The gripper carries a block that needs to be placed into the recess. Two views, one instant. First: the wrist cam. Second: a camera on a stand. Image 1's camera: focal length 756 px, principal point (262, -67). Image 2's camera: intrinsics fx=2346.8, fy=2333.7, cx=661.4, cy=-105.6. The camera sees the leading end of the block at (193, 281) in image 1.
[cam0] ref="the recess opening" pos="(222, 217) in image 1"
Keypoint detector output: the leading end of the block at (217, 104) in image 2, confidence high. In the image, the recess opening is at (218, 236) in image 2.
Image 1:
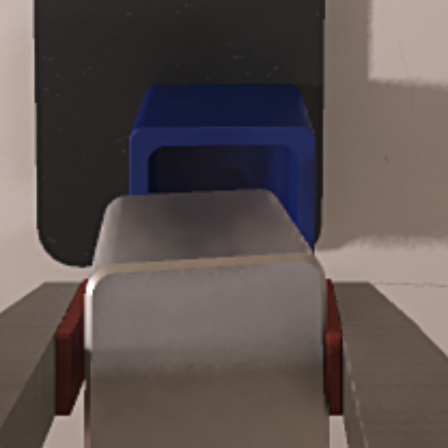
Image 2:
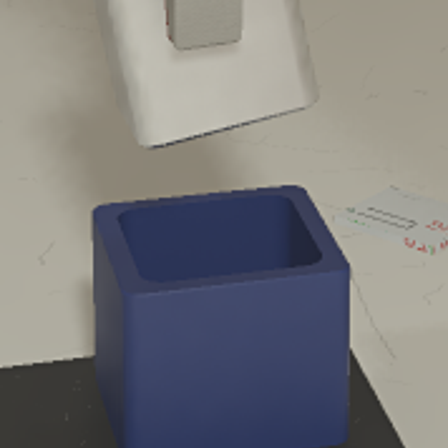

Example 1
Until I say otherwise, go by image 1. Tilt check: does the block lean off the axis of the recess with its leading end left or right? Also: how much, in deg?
Left, 4.9°

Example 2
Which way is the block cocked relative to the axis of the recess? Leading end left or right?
Left

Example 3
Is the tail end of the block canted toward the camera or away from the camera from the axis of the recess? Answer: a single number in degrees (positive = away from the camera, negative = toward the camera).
-10.5

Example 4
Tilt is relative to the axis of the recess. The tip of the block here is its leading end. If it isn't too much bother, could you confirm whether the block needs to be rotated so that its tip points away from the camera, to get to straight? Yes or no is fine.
No

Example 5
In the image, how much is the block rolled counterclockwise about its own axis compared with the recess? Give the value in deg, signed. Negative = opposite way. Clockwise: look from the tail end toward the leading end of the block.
0.2

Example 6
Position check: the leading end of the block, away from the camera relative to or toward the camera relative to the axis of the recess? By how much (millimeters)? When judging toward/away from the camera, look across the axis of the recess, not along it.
Toward, 1.0 mm

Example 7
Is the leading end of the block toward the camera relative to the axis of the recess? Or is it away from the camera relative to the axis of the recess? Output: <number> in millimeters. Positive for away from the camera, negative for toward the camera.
-1.0
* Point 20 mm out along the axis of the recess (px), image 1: (222, 259)
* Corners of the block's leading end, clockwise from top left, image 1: (109, 200), (274, 191), (277, 362), (108, 375)
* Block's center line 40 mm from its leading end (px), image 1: (207, 375)
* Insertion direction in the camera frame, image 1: [-0.05, -0.07, 1.00]
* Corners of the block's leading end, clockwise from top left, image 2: (120, 104), (282, 62), (319, 105), (146, 151)
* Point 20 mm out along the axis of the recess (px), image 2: (218, 145)
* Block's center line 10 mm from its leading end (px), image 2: (207, 57)
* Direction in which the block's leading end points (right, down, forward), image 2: [0.15, 0.96, 0.25]
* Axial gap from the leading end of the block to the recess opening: 30.9 mm
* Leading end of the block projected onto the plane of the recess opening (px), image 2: (218, 248)
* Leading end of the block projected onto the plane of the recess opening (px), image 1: (199, 213)
